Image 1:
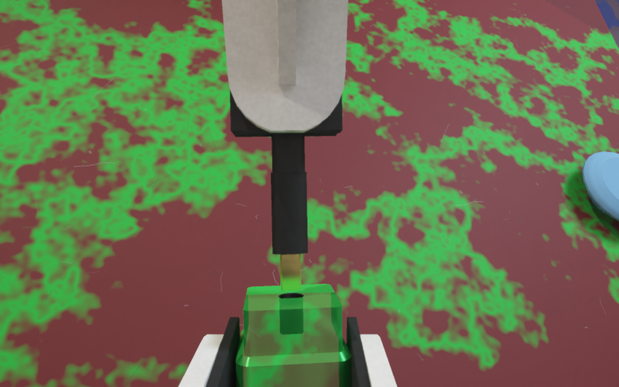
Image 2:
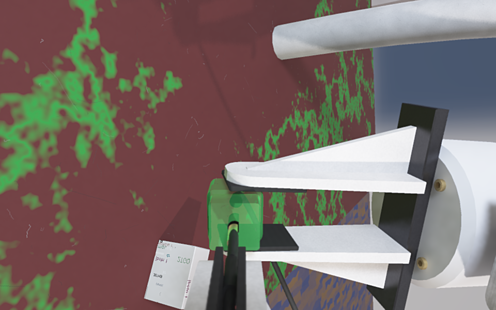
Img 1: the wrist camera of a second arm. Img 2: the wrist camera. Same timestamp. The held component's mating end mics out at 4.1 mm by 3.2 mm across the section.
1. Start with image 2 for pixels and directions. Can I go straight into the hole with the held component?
Yes. It's lined up and straight, so slide it straight in.
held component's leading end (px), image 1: (290, 289)
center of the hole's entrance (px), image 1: (291, 295)
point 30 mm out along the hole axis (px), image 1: (288, 143)
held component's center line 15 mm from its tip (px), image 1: (289, 213)
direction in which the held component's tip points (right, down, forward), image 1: [0.02, 1.00, 0.03]
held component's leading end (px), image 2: (234, 229)
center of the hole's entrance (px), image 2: (234, 227)
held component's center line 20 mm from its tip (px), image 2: (232, 259)
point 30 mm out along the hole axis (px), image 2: (231, 276)
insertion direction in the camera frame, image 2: [-0.01, -0.25, 0.97]
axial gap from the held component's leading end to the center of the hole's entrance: 1 mm
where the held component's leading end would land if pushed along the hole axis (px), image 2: (234, 227)
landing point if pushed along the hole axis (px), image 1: (291, 295)
